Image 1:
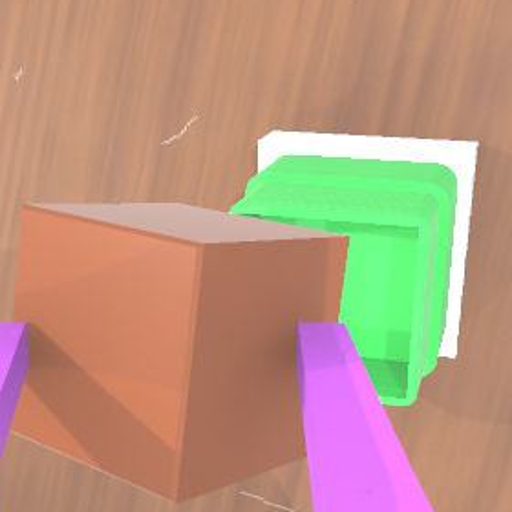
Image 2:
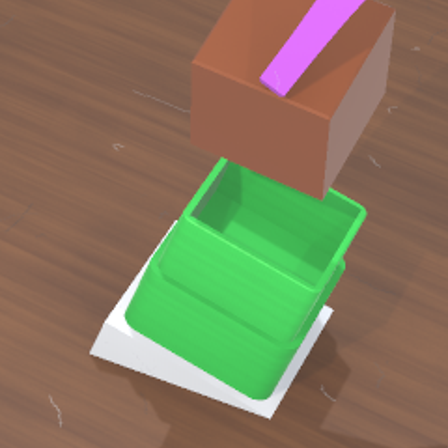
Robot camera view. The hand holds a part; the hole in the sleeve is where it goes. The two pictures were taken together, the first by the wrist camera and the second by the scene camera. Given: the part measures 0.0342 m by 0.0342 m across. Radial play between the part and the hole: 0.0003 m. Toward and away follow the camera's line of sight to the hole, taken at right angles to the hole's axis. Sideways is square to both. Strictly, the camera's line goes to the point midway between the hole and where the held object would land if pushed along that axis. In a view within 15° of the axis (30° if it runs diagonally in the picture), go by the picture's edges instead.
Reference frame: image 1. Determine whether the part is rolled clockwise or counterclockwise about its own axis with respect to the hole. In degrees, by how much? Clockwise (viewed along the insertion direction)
Clockwise, 1°
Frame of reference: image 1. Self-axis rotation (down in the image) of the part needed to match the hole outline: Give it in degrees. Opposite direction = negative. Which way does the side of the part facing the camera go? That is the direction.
-1
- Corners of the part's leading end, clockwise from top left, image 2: [256, 43], [381, 95], [320, 199], [194, 144]
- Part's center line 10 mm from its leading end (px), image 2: [289, 96]
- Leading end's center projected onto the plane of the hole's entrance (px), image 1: [293, 265]
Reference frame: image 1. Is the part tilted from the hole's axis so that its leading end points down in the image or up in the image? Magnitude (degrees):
Down, 11°
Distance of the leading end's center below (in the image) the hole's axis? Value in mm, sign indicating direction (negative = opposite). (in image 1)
-7.7
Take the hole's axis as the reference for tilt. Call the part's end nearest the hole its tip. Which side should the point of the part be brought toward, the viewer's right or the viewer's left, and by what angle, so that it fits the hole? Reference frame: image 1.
The viewer's left, 22°
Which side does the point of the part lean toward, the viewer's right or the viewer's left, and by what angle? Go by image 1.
The viewer's right, 22°
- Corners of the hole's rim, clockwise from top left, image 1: [236, 212], [419, 227], [406, 399], [235, 377]
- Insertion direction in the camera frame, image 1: [0.30, -0.33, 0.89]
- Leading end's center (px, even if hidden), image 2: [287, 119]
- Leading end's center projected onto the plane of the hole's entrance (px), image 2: [241, 209]
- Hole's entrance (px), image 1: [322, 306]
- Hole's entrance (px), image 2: [276, 212]
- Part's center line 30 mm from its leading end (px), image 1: [120, 342]
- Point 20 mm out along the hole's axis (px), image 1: [298, 344]
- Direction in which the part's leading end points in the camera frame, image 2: [0.11, 0.54, 0.83]
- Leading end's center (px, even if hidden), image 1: [249, 322]
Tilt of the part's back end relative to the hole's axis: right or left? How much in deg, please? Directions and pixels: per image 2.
Left, 12°
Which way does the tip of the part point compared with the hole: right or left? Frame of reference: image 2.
Right
